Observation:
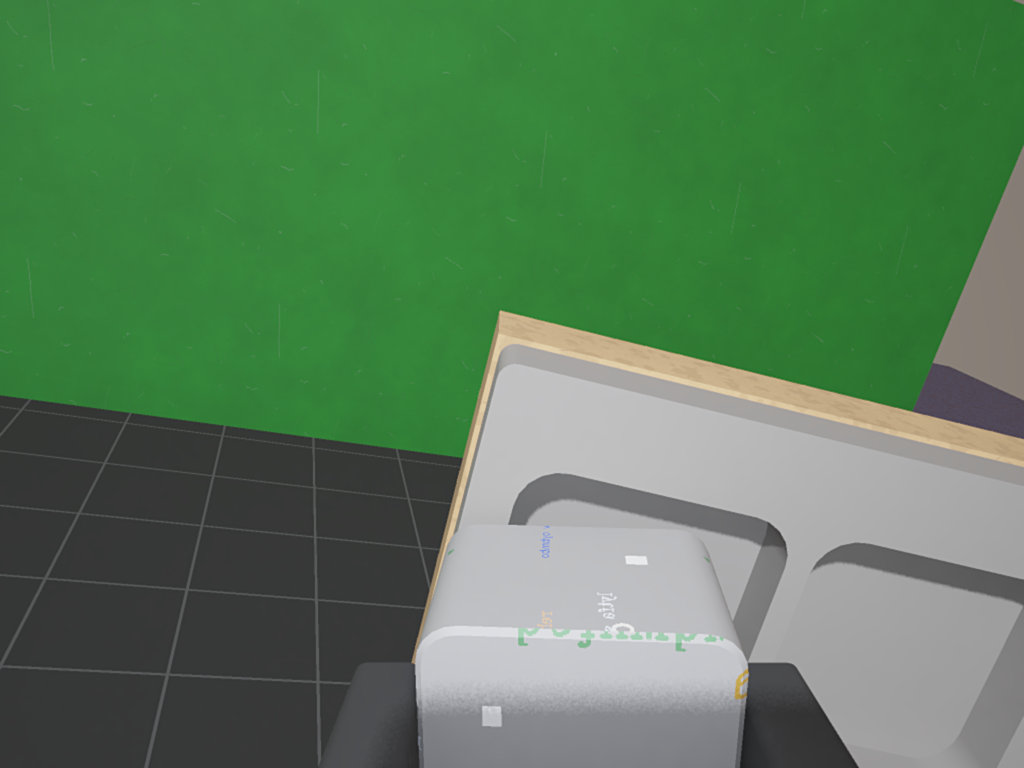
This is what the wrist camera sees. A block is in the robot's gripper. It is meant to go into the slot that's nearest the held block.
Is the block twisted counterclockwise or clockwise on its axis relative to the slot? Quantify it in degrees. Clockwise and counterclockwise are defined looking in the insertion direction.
counterclockwise, 14°

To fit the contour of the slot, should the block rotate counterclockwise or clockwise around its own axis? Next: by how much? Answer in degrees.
clockwise, 14°

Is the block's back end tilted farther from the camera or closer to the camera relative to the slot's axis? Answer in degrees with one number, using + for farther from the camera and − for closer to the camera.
-2

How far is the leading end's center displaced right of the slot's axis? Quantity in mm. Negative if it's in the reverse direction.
-9

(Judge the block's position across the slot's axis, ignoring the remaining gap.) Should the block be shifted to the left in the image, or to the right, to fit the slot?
It should be shifted to the right.

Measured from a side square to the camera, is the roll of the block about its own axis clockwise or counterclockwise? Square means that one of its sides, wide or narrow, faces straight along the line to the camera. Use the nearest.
clockwise

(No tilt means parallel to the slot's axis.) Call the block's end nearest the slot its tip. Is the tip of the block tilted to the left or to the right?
The tip is tilted to the right.

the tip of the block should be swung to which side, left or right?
left

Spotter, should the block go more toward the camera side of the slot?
Yes

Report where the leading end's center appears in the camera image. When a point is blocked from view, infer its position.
(574, 639)

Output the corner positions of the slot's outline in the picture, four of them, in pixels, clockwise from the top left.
(524, 463), (800, 527), (711, 754), (459, 701)

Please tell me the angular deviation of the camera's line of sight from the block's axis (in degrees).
34°

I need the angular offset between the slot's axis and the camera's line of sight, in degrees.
34°

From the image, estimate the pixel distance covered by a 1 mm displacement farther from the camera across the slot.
5.2

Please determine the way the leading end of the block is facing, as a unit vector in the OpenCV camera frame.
[0.06, -0.28, 0.96]

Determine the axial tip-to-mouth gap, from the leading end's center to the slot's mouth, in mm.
3 mm

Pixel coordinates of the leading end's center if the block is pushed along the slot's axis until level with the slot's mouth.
(572, 629)
